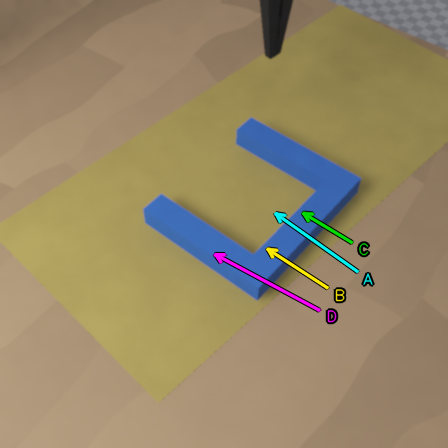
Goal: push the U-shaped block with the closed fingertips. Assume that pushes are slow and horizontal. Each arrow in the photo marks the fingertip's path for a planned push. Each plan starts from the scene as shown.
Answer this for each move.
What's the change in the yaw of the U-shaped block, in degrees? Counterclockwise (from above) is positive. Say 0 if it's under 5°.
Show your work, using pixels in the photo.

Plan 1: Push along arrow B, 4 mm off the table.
Center of mass: (267, 208)
Path: (327, 287) to (268, 249)
Looking along the push, its line passes 30 mm left of the center of mass.
Pushing on the left turns it clockwise.
Answer: -11

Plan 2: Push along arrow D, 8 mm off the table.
Center of mass: (267, 208)
Path: (319, 310) to (215, 254)
Looking along the push, its line passes 63 mm left of the center of mass.
Pushing on the left turns it clockwise.
Answer: -25
